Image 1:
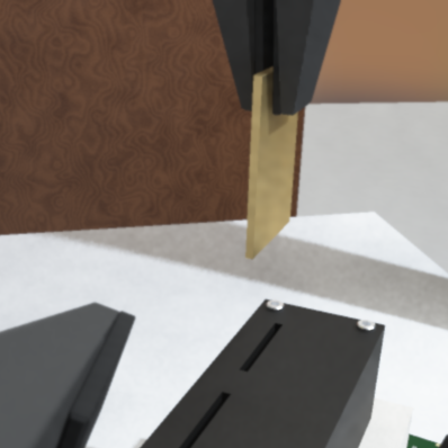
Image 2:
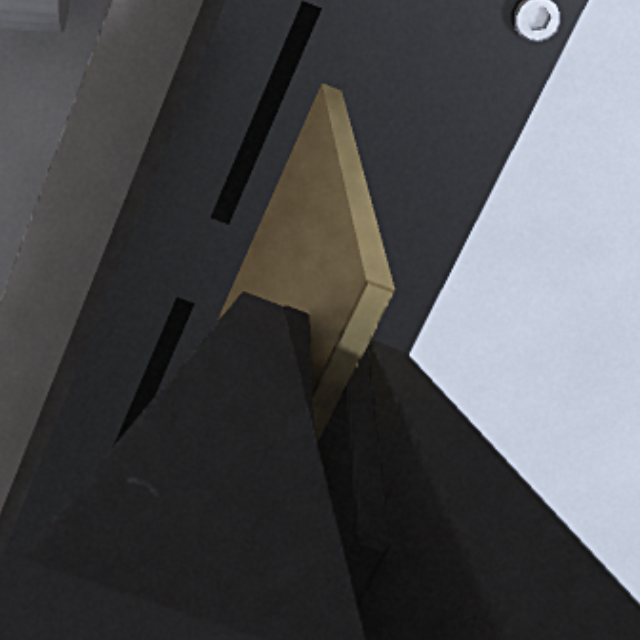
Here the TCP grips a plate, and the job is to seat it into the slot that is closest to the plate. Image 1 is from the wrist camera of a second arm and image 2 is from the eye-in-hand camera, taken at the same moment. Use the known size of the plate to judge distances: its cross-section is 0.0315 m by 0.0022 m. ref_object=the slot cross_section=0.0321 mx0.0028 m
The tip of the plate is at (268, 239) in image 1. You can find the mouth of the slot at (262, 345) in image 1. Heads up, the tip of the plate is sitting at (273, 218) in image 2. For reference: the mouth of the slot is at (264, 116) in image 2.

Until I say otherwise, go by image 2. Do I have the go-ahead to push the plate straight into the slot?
Yes. It's lined up and straight, so slide it straight in.
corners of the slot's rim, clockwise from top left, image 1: (275, 322), (283, 324), (247, 371), (238, 369)
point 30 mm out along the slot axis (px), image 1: (267, 257)
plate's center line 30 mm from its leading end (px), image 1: (275, 135)
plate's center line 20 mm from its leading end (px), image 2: (279, 299)
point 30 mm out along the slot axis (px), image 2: (271, 200)
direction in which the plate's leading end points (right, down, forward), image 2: [-0.04, -0.40, 0.92]
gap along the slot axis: 36 mm
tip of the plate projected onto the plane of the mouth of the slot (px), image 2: (264, 115)
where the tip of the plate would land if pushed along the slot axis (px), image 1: (262, 345)
